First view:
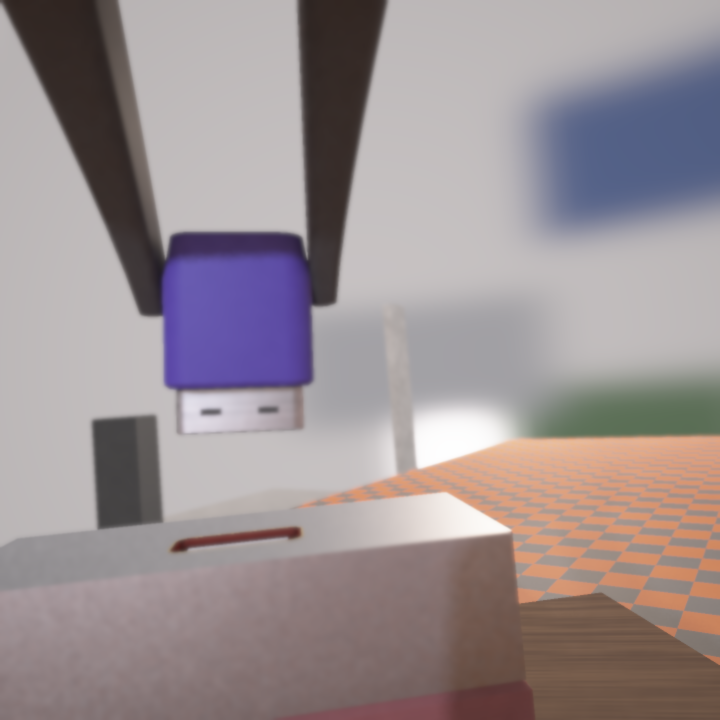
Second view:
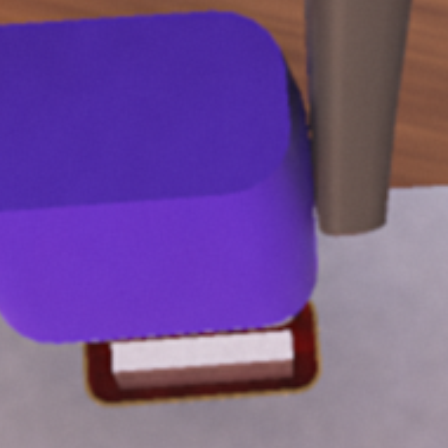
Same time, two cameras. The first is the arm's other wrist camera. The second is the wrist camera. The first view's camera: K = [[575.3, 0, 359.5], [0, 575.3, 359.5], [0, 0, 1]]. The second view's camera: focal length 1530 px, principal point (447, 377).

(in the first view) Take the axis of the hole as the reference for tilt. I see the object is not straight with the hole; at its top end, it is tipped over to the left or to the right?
It is tipped to the right.
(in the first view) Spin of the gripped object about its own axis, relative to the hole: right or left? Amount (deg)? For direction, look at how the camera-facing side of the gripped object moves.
0°
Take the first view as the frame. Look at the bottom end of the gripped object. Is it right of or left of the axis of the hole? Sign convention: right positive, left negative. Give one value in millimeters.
2
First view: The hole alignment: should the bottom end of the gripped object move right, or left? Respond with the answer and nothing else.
left
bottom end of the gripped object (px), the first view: (242, 430)
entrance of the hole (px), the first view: (238, 539)
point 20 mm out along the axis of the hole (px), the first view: (228, 395)
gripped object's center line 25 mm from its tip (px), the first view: (238, 255)
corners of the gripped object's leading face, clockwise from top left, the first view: (174, 435), (184, 431), (302, 427), (304, 430)
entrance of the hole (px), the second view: (202, 348)
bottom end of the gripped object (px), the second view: (168, 284)
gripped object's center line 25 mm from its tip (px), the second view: (113, 126)
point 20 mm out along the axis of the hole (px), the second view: (188, 257)
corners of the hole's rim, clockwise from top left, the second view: (84, 307), (311, 293), (320, 388), (88, 405)
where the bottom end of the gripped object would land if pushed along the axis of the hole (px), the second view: (181, 348)
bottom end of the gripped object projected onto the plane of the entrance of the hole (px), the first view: (249, 537)
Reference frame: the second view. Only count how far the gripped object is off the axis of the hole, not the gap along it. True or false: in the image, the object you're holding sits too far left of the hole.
True
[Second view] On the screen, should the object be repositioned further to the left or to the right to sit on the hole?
It should be repositioned further to the right.
